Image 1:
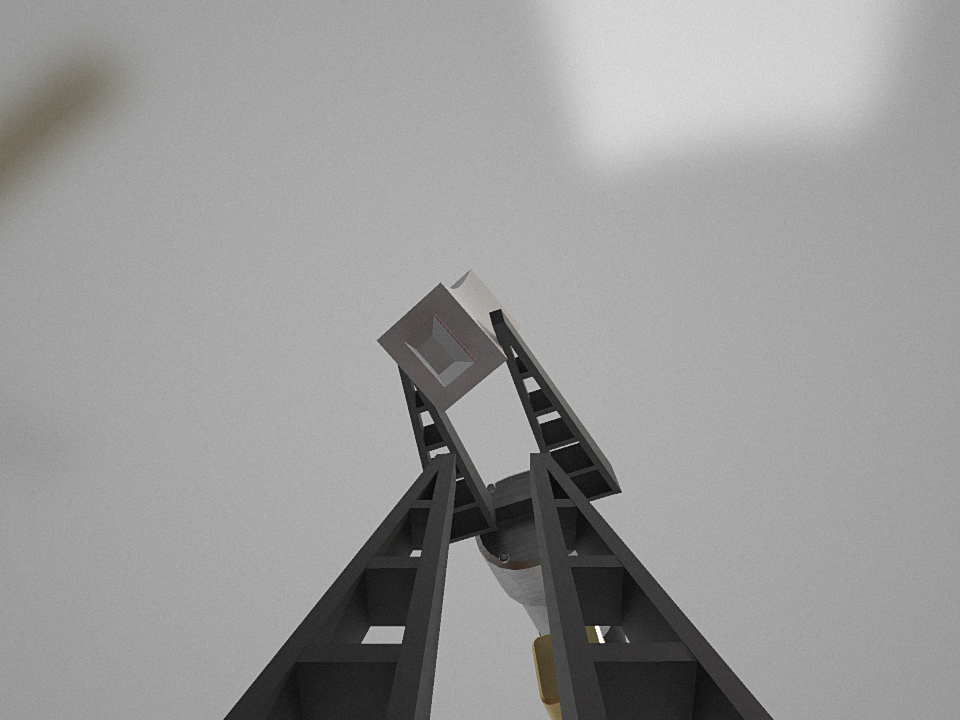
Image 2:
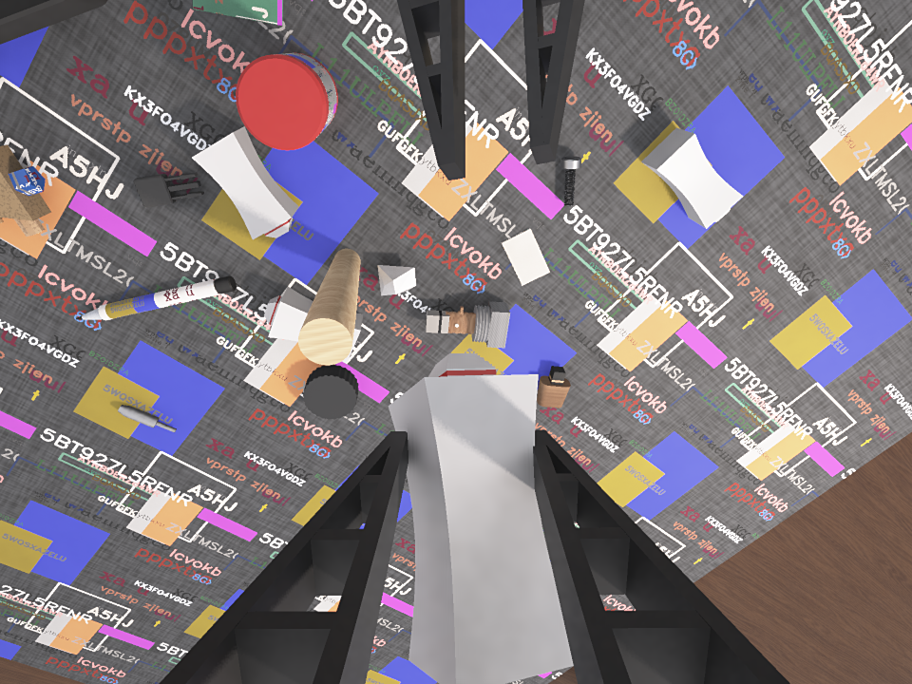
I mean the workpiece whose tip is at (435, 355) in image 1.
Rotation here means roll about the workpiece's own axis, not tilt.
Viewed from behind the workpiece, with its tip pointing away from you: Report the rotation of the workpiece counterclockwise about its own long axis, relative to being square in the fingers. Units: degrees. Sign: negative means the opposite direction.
-22.3
